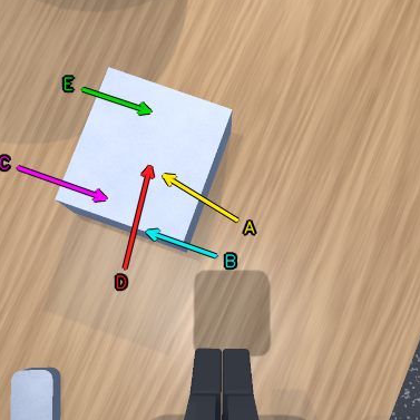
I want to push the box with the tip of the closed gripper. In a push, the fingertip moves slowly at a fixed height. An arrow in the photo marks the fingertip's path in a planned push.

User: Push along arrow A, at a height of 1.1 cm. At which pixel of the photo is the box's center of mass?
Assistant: (149, 163)

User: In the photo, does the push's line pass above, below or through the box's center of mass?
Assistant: Through it

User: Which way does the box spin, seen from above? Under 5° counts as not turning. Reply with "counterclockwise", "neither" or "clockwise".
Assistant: neither
